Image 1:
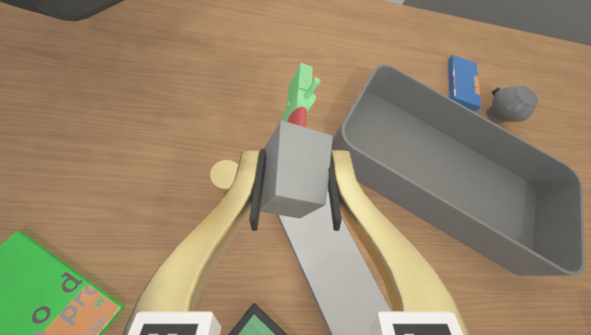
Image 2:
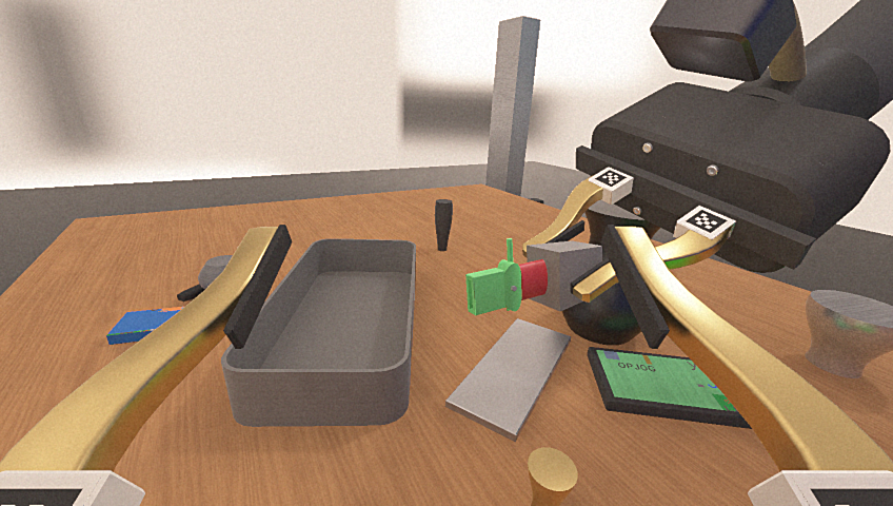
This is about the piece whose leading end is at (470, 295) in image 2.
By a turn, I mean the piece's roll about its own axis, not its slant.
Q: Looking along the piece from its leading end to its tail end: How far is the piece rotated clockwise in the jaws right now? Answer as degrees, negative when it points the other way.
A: -22
